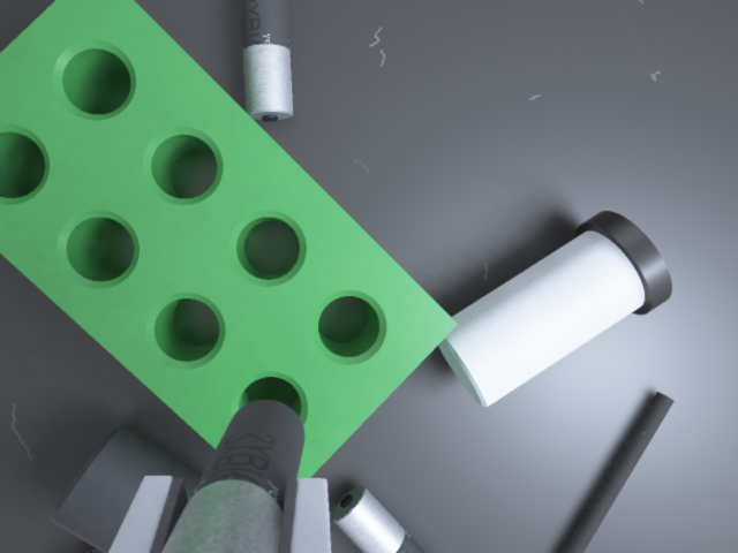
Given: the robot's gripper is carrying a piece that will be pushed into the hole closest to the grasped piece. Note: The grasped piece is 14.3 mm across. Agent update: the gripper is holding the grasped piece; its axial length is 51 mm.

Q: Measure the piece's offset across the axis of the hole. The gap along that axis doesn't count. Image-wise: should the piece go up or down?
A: Down
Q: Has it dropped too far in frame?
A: No
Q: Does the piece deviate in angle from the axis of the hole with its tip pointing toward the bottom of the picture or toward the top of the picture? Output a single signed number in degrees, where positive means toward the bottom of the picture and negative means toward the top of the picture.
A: -7
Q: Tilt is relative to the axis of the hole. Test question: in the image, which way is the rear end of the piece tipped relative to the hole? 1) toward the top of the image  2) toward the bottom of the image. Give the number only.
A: 2
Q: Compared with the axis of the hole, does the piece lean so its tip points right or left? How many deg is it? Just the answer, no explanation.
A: right, 6°
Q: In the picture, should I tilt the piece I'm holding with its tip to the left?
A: Yes
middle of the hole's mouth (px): (269, 409)
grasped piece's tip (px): (266, 435)
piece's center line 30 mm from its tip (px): (233, 527)
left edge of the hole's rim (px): (237, 410)
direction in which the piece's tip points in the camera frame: [-0.01, -0.15, 0.99]
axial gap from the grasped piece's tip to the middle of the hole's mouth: 41.8 mm
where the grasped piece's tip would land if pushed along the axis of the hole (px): (274, 384)
